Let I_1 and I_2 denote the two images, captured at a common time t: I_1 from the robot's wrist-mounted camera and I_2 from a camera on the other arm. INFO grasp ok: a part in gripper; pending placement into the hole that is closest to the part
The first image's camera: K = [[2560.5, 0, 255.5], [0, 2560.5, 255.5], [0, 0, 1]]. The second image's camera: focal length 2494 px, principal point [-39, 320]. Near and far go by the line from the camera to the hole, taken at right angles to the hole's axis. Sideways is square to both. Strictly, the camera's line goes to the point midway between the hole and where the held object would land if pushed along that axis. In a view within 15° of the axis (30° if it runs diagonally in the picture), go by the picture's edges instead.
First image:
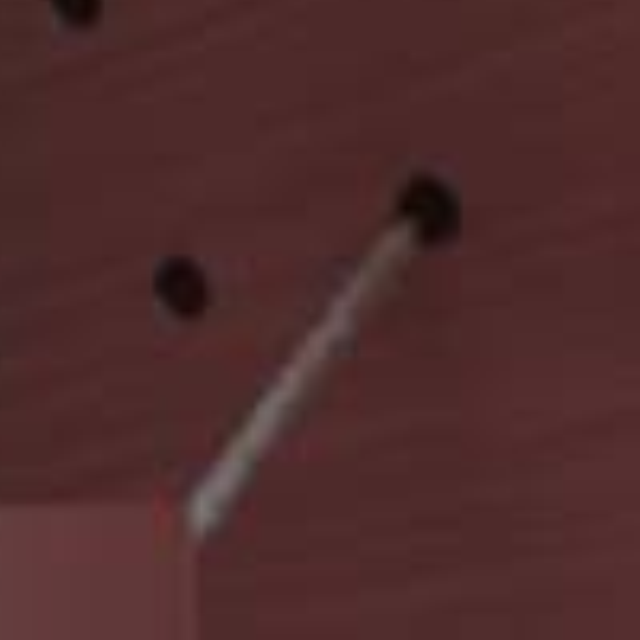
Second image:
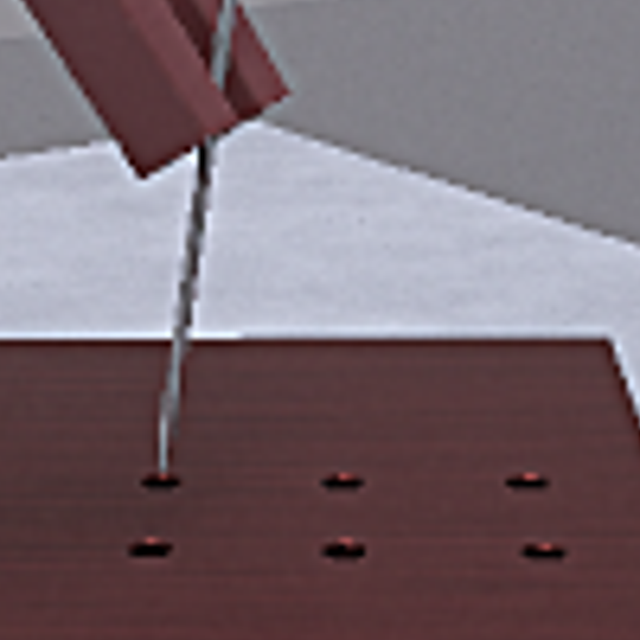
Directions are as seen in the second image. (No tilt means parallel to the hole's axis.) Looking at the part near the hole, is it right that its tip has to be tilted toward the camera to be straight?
No
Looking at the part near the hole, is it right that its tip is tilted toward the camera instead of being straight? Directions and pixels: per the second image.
Yes
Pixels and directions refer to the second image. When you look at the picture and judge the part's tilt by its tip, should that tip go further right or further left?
The tip should go further right.
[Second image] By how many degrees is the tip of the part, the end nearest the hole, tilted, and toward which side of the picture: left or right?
9.5° to the left
